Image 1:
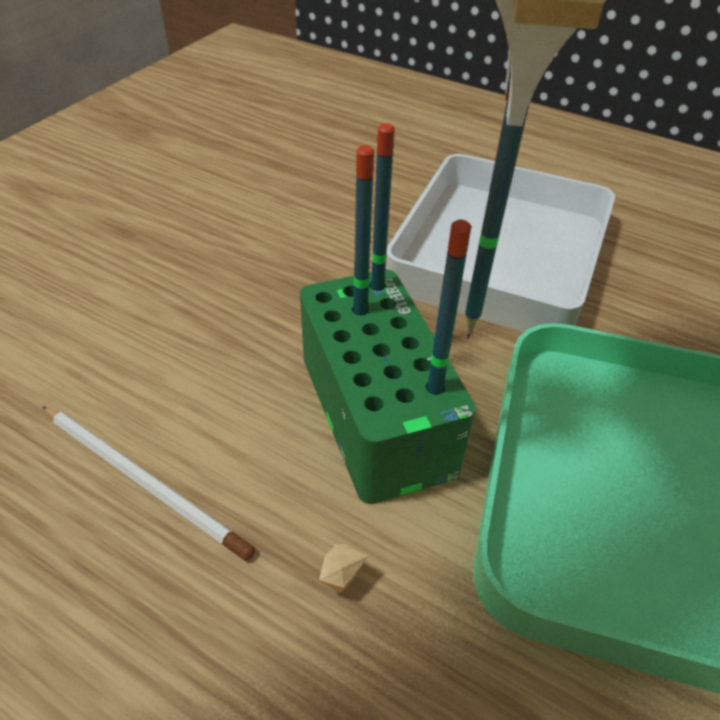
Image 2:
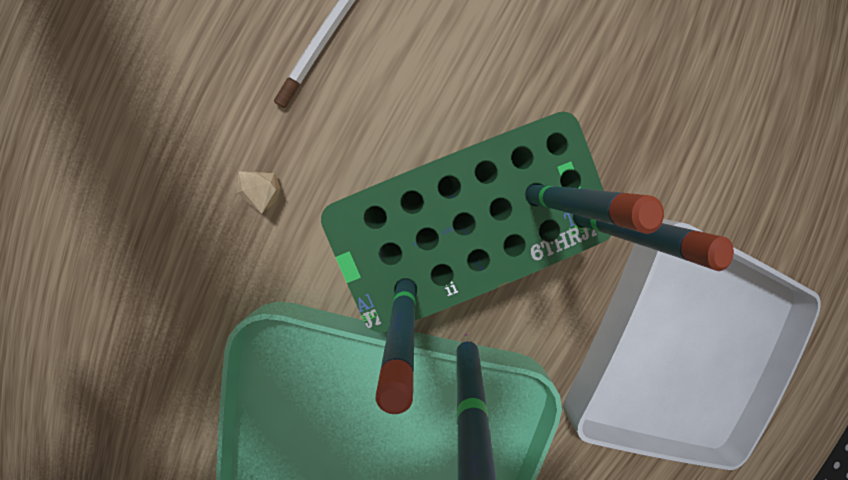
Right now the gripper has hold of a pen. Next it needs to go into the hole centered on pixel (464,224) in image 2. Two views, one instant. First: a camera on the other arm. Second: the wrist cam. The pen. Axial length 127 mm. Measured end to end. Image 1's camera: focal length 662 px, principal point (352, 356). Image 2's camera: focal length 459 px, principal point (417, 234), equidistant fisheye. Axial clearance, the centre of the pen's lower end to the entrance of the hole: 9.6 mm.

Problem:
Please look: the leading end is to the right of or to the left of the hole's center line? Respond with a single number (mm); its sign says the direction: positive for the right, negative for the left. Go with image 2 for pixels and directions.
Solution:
0.5
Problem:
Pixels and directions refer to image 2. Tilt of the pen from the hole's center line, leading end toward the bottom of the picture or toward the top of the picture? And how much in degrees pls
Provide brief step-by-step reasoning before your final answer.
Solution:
Leading end at (466, 334)
50 mm back along its center line: (471, 398)
If it were straight, that would be at (485, 398)
The difference has a component of 0.9 px toward the top of the picture
At about 3.38 px/mm, that's 0.9 / 3.38 = 0.3 mm
Its rear end leans asin(0.3 / 50) = 0° that way
=> 0°
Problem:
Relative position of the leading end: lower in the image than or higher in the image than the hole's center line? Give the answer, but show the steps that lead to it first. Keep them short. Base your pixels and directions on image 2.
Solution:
Leading end at (466, 334), hole at (464, 224)
Gap along the axis ≈ 9.6 mm
Pushed straight in, it lands at (463, 326)
Its miss has a component of 102.2 px toward the bottom of the picture
Scale that way ≈ 2.64 px/mm
Offset = 102.2 / 2.64 = 38.7 mm
=> lower
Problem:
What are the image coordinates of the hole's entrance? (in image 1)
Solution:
(381, 349)
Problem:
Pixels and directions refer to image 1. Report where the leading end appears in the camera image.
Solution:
(467, 338)
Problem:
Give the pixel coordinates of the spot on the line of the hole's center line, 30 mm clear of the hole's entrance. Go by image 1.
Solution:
(384, 301)
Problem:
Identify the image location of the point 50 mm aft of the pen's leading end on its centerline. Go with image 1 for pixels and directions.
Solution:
(485, 256)
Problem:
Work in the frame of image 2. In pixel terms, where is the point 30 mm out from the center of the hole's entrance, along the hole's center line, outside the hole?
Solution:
(474, 234)
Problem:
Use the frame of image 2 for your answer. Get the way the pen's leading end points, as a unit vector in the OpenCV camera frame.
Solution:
[0.07, -0.12, 0.99]
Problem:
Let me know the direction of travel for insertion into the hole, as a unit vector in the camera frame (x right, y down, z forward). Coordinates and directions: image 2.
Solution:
[0.00, -0.13, 0.99]
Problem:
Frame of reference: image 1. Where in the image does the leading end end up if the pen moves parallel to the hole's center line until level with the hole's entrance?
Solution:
(465, 353)
